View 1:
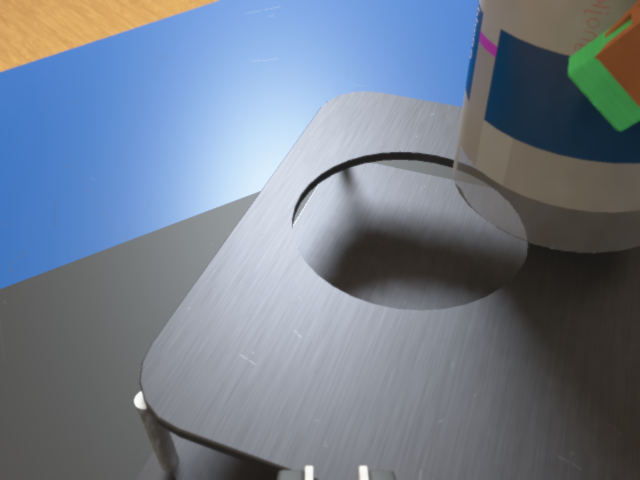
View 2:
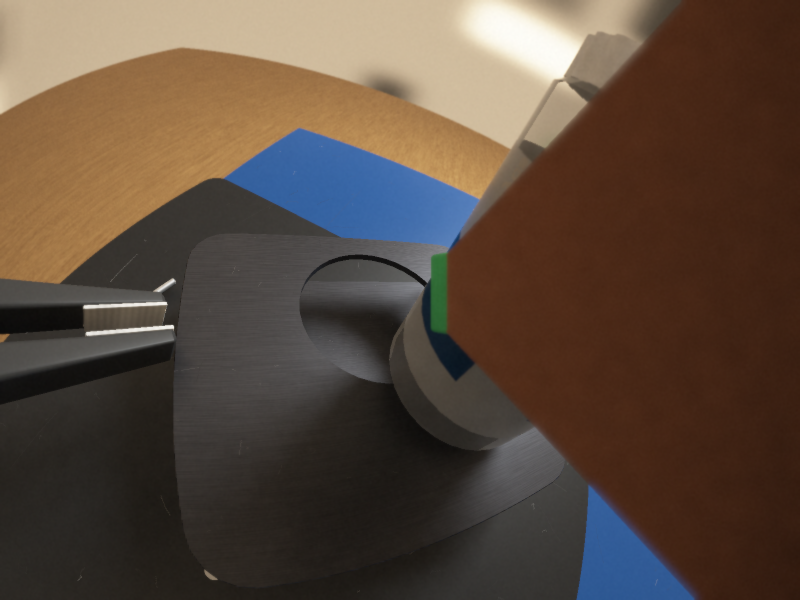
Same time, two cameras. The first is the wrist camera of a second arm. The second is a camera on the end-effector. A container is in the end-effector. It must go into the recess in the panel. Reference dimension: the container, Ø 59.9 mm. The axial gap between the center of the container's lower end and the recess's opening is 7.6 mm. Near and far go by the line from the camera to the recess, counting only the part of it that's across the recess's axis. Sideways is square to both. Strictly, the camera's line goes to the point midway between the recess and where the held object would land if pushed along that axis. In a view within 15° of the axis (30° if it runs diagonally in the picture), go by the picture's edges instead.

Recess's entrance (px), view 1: (408, 220)
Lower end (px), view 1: (559, 185)
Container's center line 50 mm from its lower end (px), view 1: (611, 10)
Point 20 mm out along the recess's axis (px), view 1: (415, 163)
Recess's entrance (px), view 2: (379, 310)
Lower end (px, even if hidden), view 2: (462, 375)
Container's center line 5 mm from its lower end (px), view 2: (469, 369)
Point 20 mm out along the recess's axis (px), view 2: (396, 277)
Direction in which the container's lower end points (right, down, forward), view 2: [-0.38, 0.65, 0.66]
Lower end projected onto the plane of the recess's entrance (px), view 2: (453, 384)
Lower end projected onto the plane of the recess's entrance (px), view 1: (552, 206)
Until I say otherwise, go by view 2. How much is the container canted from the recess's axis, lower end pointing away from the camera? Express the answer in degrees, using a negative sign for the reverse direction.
-2
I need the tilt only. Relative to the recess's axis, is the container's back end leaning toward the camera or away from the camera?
Away
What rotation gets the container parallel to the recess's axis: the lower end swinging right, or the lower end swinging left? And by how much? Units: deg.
Right, 1 degree
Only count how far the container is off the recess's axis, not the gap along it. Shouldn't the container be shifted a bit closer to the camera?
No
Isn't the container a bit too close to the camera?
Yes
